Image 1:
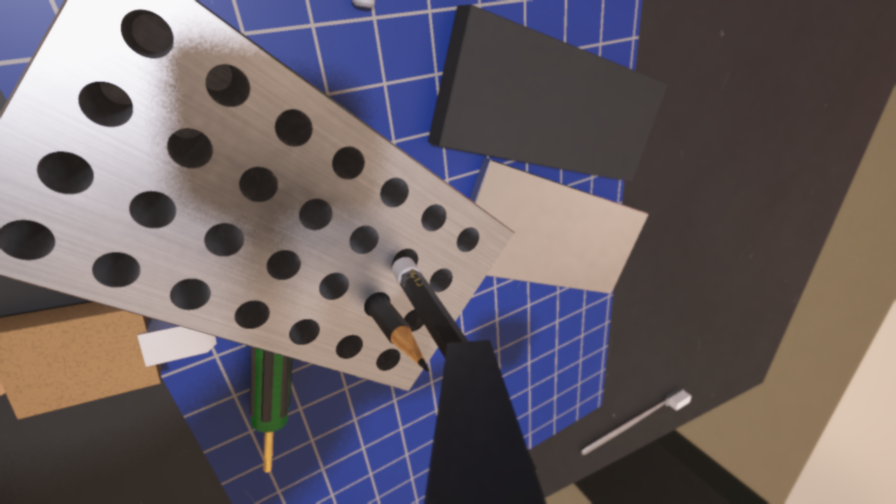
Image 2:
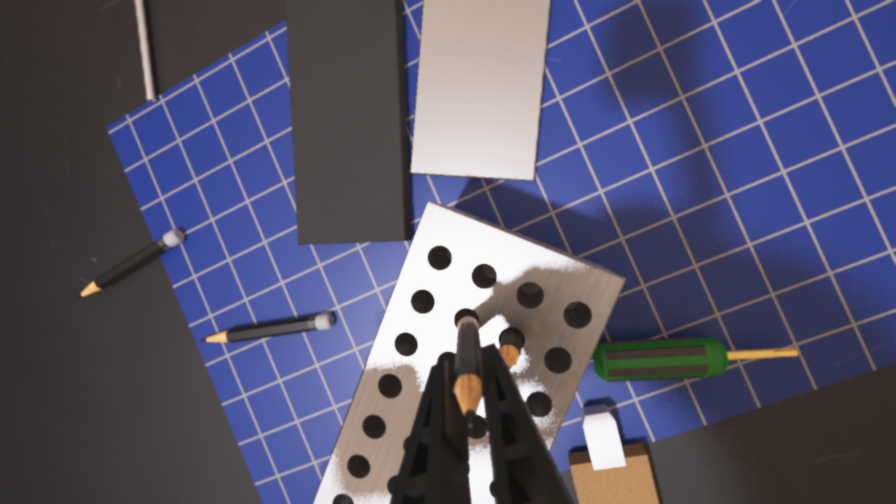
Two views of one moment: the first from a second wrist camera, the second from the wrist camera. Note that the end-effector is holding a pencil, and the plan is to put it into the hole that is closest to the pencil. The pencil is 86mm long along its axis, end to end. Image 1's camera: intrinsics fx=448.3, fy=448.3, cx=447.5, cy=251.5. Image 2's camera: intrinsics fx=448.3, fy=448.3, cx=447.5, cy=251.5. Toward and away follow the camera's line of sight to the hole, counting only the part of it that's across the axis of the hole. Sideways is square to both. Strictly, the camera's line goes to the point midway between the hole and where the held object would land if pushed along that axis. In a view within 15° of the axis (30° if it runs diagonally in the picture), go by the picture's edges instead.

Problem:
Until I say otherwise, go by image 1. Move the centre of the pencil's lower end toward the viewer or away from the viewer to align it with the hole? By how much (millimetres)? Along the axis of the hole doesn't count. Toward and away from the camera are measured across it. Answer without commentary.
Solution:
away, 1.1 mm

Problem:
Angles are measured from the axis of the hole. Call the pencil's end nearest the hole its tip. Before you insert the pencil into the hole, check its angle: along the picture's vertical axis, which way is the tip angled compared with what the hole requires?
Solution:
Up

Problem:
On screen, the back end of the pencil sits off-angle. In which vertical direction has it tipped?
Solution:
Down
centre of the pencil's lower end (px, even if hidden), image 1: [402, 265]
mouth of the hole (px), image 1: [405, 261]
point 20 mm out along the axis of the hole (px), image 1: [430, 285]
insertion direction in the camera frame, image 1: [-0.49, -0.38, 0.78]
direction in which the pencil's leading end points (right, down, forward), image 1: [-0.43, -0.51, 0.74]
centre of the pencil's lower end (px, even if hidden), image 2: [468, 326]
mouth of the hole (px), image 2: [466, 320]
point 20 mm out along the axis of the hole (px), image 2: [458, 331]
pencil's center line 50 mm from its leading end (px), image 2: [469, 368]
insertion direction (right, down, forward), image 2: [0.18, -0.05, 0.98]
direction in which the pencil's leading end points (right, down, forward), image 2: [0.04, -0.07, 1.00]
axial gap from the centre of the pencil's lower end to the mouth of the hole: 1.9 mm
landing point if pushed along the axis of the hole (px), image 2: [468, 325]
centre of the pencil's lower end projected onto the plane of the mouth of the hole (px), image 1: [400, 263]

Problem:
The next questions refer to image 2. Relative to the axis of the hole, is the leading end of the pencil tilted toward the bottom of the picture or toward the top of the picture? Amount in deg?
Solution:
up, 1°

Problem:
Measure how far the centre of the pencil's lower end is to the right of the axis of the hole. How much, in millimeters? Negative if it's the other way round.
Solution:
1.0

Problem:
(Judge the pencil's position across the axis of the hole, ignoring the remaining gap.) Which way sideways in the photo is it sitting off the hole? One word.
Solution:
right
